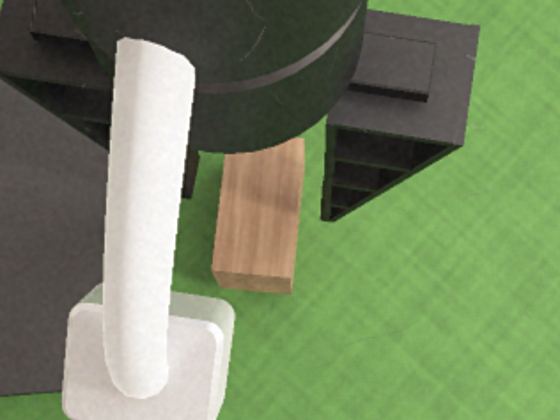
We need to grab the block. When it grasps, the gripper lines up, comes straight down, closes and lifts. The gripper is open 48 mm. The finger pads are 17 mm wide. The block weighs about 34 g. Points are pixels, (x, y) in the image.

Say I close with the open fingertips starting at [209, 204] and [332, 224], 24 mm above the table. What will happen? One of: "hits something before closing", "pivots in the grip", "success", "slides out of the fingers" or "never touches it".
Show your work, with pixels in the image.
Way in: clear.
The fingers overlap it by 11 mm from their tips.
Width at the pads: 28 mm
Once gripped, the pads press on it head-on.
Weight: about 34 g
Center of mass: [260, 215], 1 mm horizontally from the middle of where it's gripped
The pads can hold that.
Answer: success
